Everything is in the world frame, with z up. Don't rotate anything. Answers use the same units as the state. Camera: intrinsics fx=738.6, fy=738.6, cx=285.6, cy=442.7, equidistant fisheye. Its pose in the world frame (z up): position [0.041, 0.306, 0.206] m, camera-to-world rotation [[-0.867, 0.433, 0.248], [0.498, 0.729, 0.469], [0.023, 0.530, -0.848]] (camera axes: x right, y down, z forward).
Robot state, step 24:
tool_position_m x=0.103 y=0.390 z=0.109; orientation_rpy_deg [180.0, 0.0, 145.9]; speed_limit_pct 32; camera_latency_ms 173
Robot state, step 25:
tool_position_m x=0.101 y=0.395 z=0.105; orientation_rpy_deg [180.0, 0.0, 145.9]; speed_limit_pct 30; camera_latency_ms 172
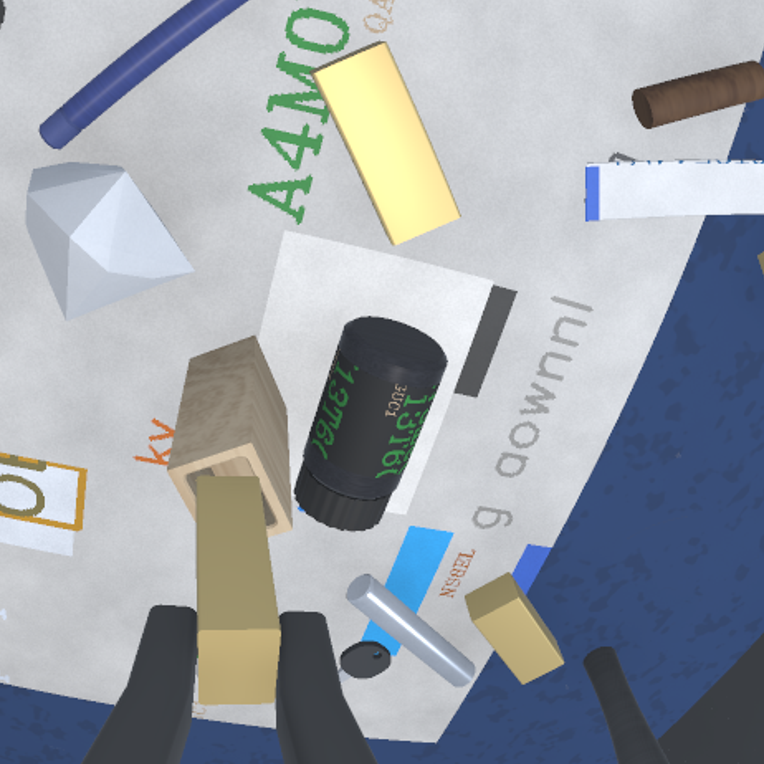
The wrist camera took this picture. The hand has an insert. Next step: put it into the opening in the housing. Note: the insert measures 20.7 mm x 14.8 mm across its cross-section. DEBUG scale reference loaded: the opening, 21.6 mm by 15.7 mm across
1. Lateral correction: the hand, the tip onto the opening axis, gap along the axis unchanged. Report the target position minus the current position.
x=-0.001 y=-0.001 z=0.000
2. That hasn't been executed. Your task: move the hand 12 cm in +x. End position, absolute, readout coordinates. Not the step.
x=0.221 y=0.395 z=0.105
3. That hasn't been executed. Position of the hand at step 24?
x=0.103 y=0.390 z=0.109
